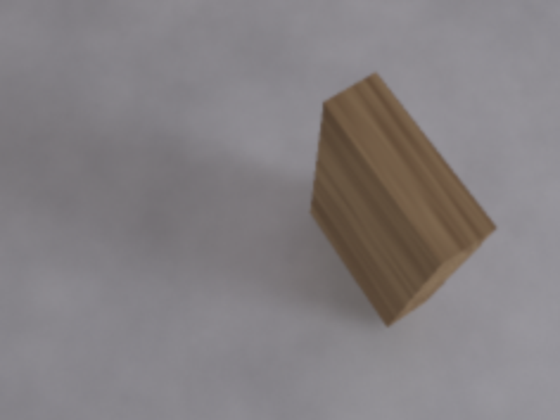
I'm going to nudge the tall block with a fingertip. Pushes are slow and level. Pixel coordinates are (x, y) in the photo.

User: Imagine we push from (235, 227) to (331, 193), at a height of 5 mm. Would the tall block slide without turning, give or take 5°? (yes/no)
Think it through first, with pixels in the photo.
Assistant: In the photo, it goes mostly right.
The center of mass is at (382, 218). Projected to the push's height, it's at (367, 254).
The push's line passes above the center of mass.
Pushing right, above the center of mass, turns it clockwise.
Answer: no
